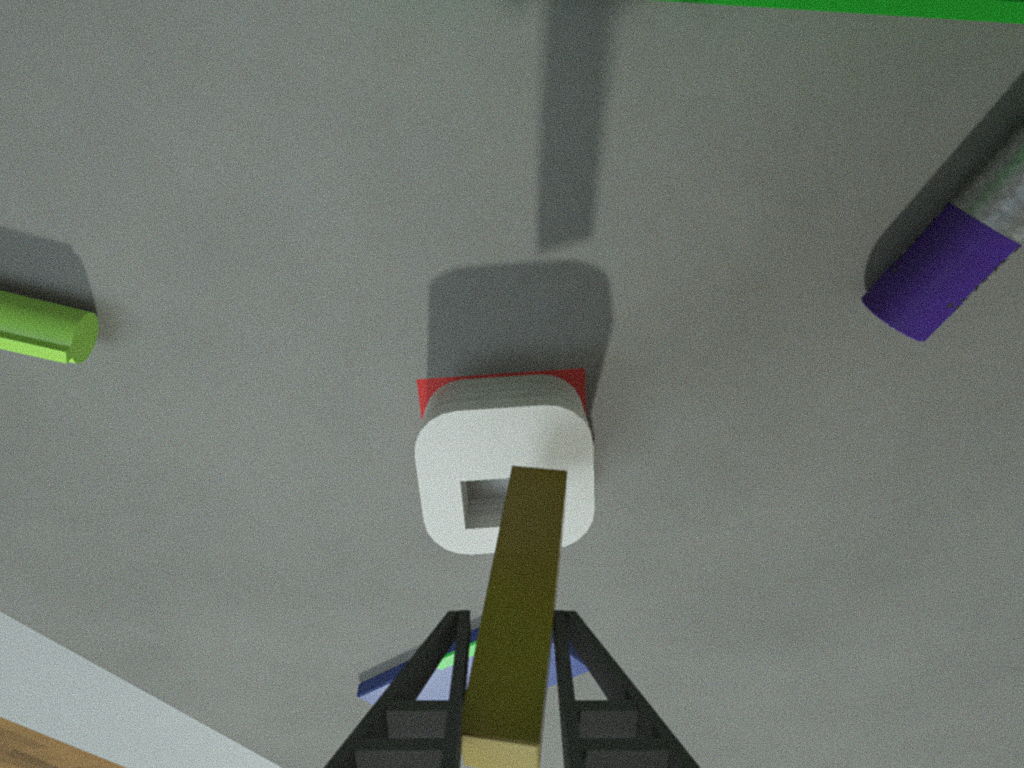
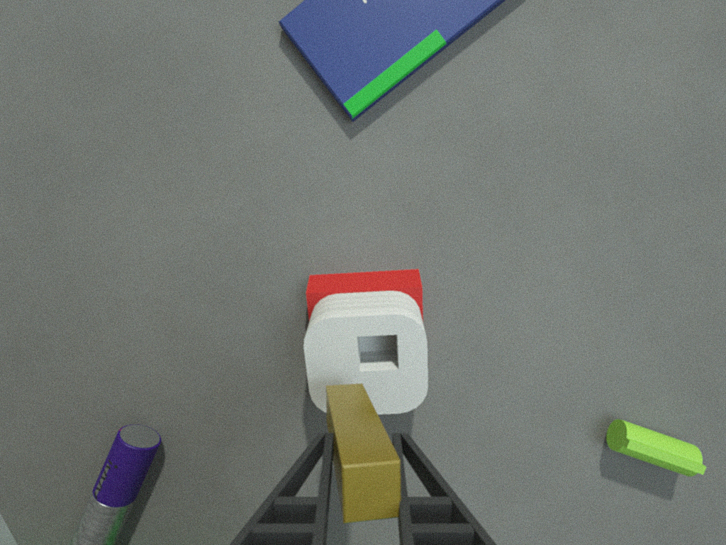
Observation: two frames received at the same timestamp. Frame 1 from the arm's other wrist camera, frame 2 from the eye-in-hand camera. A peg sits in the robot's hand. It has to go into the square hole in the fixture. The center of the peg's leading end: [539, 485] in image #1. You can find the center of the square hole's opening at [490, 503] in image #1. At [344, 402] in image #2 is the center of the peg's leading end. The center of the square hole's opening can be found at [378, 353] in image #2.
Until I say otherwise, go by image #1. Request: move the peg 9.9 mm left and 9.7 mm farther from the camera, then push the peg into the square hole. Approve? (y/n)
No. Tilt the peg's rear end 9.8° right and 17.3° closer to the camera, pivoting on its tip. Roll it 3.7° counterclockwise, as seen from its rear end. Then make that move, and guide it straight in.
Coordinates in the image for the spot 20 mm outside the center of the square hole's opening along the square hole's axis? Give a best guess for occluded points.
[488, 564]
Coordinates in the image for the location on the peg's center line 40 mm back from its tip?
[507, 700]
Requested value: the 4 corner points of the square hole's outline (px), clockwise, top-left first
[459, 481], [516, 477], [520, 525], [465, 529]
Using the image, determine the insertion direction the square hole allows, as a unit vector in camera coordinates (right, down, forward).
[-0.02, -0.36, 0.93]
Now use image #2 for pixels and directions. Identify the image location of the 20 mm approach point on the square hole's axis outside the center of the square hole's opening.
[379, 394]
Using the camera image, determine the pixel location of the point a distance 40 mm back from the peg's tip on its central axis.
[365, 472]
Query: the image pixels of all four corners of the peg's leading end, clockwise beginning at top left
[325, 385], [362, 382], [362, 418], [326, 421]
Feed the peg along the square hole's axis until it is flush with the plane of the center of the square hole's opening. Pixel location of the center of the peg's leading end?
[346, 382]
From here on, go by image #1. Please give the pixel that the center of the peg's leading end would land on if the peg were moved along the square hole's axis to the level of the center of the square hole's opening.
[536, 461]
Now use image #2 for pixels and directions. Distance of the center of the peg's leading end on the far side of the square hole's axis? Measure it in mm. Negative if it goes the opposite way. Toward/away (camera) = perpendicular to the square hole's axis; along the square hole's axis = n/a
10.3
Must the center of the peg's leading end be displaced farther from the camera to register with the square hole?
No
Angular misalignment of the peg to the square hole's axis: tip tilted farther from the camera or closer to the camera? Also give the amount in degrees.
Farther, 17.8°
